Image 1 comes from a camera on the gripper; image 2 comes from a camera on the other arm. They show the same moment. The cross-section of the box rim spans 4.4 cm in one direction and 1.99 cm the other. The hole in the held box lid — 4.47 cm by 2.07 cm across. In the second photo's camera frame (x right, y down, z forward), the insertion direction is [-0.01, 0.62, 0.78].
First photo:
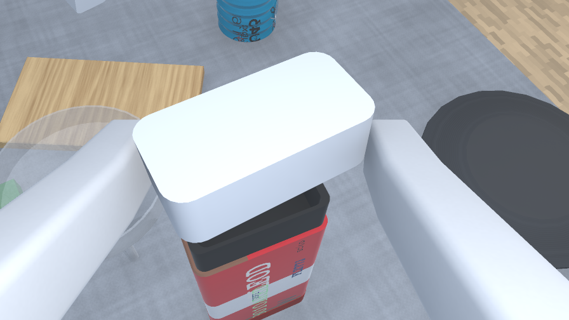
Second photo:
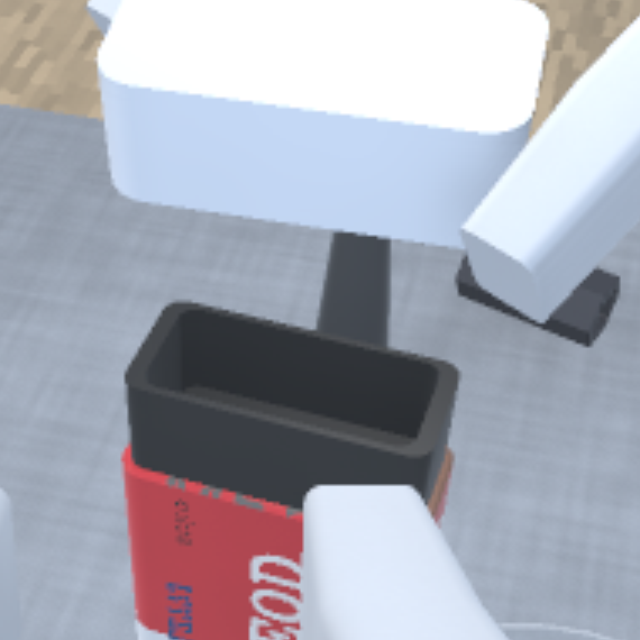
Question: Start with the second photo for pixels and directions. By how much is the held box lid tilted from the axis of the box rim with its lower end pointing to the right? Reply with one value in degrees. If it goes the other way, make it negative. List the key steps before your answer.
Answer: Lower end at (318, 159)
10 mm back along its center line: (321, 88)
If it were straight, that would be at (323, 82)
The difference has a component of 1.6 px to the left
At about 8.61 px/mm, that's 1.6 / 8.61 = 0.2 mm
Its tail end leans asin(0.2 / 10) = 1° that way, so its lower end points to the right
Final answer: 1
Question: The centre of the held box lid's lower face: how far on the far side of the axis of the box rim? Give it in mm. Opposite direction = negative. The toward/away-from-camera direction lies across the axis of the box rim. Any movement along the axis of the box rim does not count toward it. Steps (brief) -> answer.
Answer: The second photo: lower end at (318, 159), box rim at (292, 374)
The first photo: lower end at (260, 163), box rim at (253, 200)
Let g be the gap along the axis, d the offset away from the second photo's camera, and s the offset to the right in the second photo
s ≈ 1.8 mm
In the second photo it looks 26.1 mm out along the axis: 0.75 g + 0.66 d = 26.1
In the first photo it looks 8.6 mm out along the axis: 0.44 g - 0.72 d - 0.54 s = 8.6
Solving: g = 30.2 mm, d = 5.2 mm
Final answer: 5.2
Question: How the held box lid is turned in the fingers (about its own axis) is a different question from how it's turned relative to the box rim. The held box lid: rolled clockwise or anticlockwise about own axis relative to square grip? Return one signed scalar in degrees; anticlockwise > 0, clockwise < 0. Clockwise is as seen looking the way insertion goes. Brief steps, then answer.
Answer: Across its lower end, its midline runs from (128, 132) to (517, 186)
Square in the fingers, that would run from (179, 75) to (475, 253)
So it's rolled about 30° anticlockwise
Final answer: 30
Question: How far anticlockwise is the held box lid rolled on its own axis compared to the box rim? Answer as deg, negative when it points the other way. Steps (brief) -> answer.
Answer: Across its lower end, its midline runs from (128, 132) to (517, 186)
Matched to the box rim, that would run from (135, 119) to (513, 201)
So it's rolled about 6° anticlockwise
Final answer: 6
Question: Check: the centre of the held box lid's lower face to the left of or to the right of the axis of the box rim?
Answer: Right
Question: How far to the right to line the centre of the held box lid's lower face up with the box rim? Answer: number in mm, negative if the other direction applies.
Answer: -1.8
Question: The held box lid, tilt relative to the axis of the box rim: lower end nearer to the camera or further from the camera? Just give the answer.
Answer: Further
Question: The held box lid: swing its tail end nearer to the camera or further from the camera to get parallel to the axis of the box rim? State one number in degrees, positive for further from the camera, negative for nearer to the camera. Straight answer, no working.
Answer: 6
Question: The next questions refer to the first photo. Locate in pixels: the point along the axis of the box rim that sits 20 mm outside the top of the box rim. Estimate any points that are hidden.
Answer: (252, 166)
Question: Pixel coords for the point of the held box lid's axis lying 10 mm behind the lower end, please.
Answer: (258, 136)
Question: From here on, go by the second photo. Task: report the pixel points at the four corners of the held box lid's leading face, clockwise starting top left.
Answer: (154, 72), (528, 122), (504, 257), (101, 197)
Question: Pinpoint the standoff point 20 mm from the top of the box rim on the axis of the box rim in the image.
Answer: (299, 253)
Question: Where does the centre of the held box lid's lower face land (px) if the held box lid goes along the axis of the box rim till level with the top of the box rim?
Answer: (306, 349)
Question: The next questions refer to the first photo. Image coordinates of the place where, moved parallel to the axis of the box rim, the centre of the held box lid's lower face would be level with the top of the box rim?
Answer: (259, 216)
